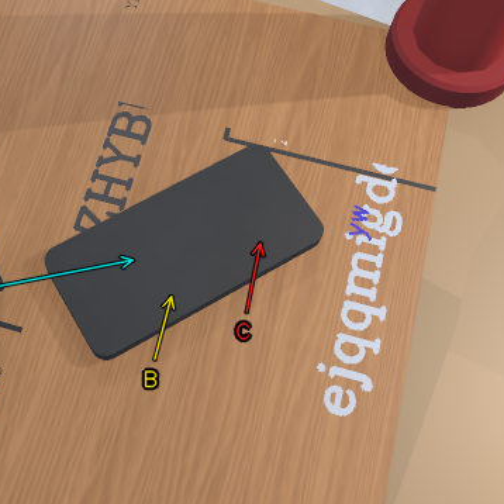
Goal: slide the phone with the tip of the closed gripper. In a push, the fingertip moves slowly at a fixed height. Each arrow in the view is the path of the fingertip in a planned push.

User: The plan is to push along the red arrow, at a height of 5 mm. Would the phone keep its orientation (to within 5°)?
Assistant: No
